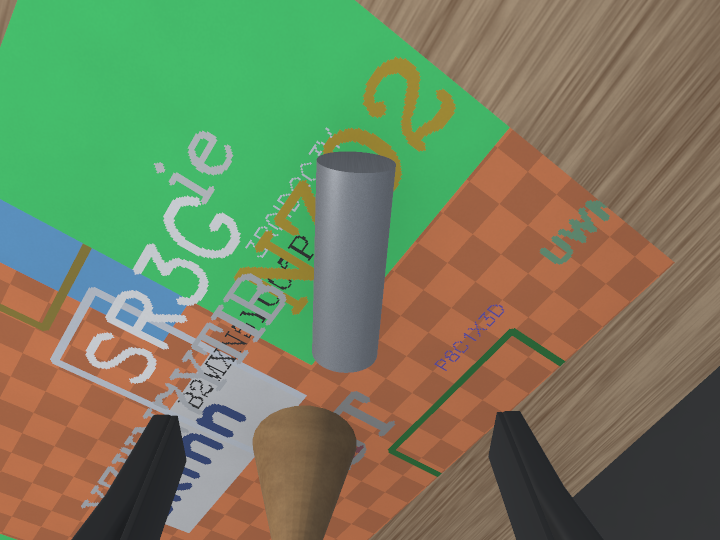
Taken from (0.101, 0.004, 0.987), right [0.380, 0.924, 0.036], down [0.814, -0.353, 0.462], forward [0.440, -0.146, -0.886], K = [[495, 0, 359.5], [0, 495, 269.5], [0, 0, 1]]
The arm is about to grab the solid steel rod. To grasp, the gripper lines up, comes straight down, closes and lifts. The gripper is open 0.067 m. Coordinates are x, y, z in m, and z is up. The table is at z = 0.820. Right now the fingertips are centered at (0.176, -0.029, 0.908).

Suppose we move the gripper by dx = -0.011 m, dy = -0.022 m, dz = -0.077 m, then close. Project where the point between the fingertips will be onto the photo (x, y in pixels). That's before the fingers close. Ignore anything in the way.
(268, 267)

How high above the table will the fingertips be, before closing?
0.011 m

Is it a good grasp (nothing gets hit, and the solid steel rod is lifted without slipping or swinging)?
No.

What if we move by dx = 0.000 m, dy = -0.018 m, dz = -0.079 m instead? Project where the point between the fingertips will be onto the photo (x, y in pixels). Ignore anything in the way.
(292, 287)
